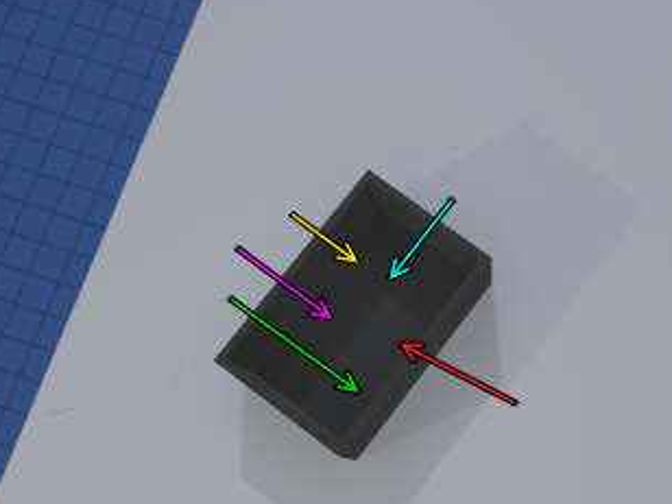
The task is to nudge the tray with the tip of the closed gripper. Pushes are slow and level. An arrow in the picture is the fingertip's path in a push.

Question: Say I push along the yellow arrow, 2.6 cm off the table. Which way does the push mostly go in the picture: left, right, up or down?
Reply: right

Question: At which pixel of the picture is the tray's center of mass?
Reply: (363, 321)

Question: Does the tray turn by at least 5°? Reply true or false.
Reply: true
